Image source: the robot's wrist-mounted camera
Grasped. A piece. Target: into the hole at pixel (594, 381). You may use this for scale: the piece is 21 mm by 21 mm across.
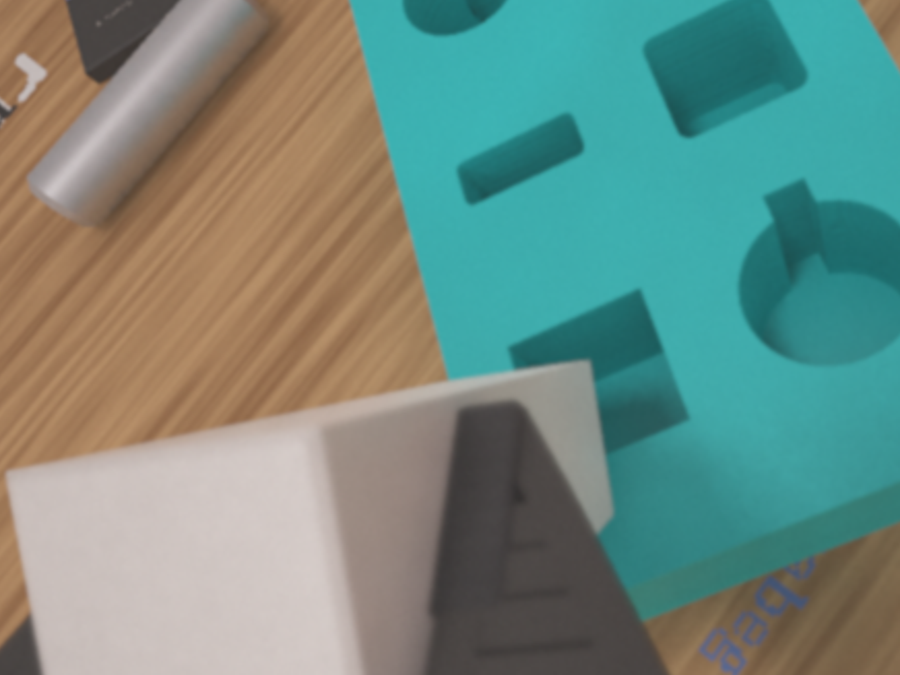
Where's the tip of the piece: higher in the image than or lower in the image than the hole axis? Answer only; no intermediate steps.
lower
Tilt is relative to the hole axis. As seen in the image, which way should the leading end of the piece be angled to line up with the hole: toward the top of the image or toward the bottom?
bottom
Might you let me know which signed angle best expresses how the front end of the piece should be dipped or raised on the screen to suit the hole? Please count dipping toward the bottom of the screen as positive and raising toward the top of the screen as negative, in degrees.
+24°
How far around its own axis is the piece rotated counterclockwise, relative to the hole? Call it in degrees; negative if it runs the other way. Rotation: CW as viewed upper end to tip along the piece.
-15
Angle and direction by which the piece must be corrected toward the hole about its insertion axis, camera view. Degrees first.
15° counterclockwise
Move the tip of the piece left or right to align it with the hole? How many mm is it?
right, 7.8 mm
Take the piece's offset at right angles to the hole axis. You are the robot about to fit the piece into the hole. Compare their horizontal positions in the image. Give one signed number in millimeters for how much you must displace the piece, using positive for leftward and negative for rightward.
-7.8 mm
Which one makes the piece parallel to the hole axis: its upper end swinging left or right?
left
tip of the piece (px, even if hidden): (528, 446)
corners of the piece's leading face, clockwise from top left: (449, 385), (586, 365), (609, 508), (472, 525)
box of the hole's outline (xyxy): [507, 287, 690, 479]
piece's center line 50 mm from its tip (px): (351, 539)
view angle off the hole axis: 27°
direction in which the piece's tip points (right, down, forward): [0.17, -0.08, 0.98]
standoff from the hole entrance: 4.7 mm
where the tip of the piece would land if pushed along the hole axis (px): (541, 455)
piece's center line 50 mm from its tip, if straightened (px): (304, 299)
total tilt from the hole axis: 24°
